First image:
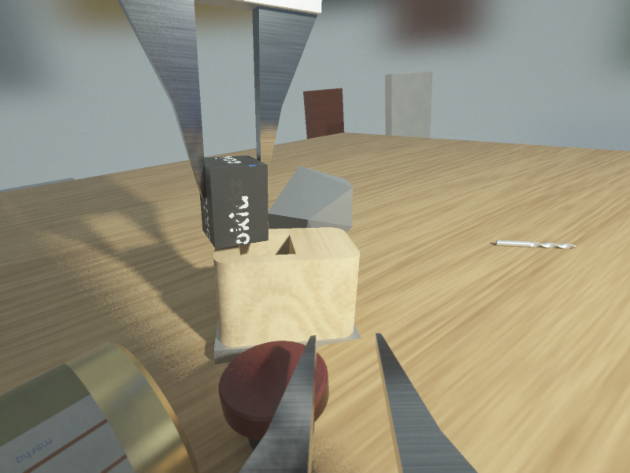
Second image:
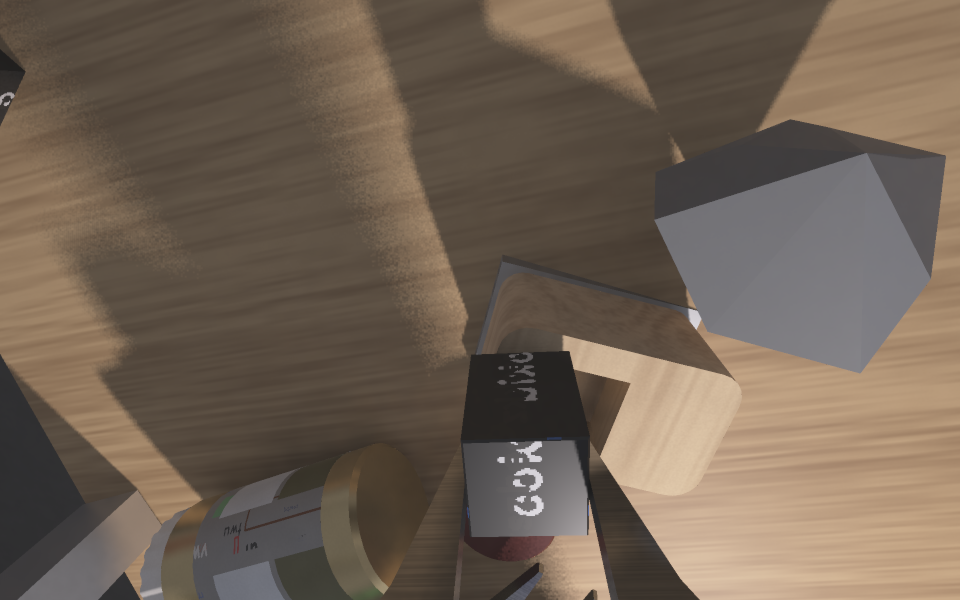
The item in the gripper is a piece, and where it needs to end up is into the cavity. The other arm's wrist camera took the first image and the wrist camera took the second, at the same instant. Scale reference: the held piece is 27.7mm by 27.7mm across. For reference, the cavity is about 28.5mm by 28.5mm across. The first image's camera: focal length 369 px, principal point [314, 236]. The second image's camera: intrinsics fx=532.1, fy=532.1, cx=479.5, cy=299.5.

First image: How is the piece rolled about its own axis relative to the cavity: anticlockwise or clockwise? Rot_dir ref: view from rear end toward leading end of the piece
anticlockwise

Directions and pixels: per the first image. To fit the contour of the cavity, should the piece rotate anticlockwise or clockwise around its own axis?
clockwise

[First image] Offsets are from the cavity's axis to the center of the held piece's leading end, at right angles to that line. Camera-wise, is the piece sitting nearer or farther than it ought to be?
farther
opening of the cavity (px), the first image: [266, 244]
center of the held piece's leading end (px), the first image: [234, 235]
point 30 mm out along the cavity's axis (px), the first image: [265, 189]
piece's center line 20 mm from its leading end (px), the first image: [233, 199]
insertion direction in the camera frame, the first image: [-0.03, 0.93, 0.36]
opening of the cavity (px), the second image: [569, 411]
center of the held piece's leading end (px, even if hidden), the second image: [521, 393]
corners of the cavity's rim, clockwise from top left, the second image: [537, 360], [630, 383], [599, 458], [511, 438]
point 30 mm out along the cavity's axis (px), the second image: [583, 479]
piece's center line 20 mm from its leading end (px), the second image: [523, 435]
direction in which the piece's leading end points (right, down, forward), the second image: [0.04, -0.38, 0.92]
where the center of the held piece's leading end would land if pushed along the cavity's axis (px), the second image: [521, 387]
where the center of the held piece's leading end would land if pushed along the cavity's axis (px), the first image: [235, 242]

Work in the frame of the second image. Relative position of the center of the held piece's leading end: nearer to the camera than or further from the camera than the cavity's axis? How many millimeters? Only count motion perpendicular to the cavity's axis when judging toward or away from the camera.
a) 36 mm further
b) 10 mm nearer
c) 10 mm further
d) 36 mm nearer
b

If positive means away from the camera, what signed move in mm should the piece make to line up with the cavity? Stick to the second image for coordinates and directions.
+10 mm

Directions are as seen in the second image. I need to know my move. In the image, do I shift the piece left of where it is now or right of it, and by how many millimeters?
Right of it, 13 mm

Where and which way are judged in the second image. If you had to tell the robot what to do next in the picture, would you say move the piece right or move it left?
I'd say move it right.
